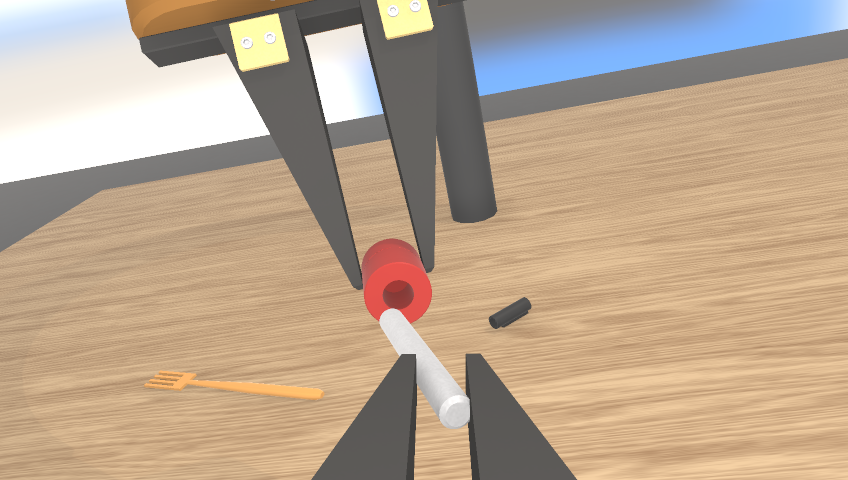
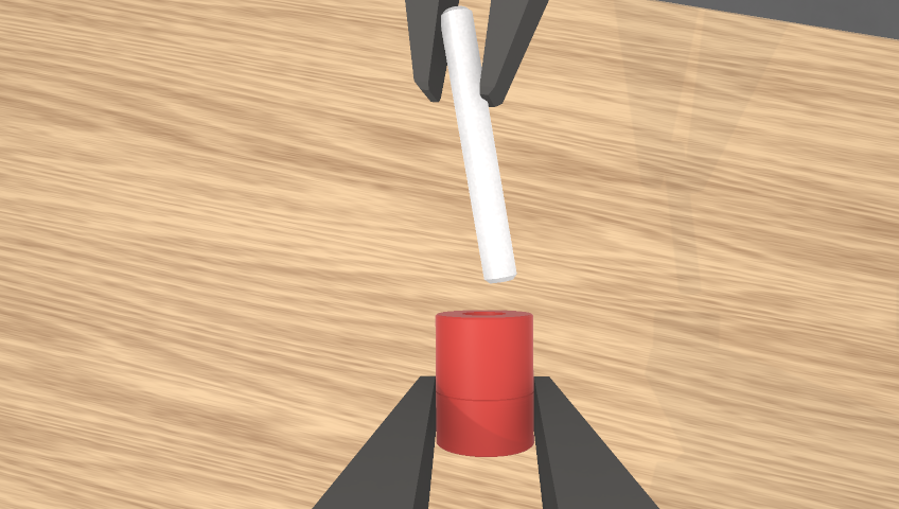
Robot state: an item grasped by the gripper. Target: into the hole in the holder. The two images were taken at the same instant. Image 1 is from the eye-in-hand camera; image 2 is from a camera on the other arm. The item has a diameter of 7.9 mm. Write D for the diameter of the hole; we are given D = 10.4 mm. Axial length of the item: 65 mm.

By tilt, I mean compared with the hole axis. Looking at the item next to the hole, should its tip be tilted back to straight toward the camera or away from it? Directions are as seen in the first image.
Its tip should be tilted back toward the camera.
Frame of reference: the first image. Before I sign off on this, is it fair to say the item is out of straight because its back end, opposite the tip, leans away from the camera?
No
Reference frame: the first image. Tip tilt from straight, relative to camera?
2.4° away from the camera.
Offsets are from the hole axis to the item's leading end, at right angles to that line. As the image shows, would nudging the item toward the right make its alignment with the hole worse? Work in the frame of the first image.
No
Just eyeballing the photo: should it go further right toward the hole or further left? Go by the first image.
It should go further right.
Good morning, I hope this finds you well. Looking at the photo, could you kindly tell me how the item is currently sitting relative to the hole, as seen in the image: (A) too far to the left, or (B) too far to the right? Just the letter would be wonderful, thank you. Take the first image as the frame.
A
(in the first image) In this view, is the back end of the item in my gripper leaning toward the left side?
No
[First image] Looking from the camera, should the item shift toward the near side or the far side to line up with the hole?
Near side
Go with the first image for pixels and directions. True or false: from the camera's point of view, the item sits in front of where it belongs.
False
